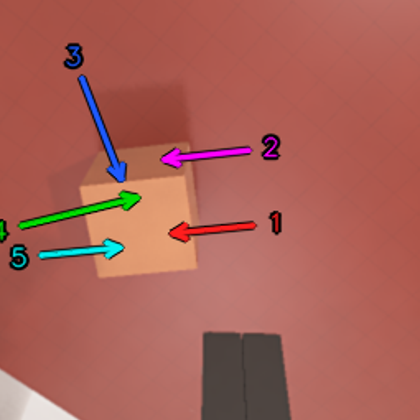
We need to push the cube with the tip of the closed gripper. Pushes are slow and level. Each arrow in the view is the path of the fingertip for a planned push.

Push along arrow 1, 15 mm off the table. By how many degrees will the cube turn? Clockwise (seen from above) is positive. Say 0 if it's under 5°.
33

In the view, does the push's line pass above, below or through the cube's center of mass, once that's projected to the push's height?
Below it

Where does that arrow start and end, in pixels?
From (253, 225) to (172, 233)
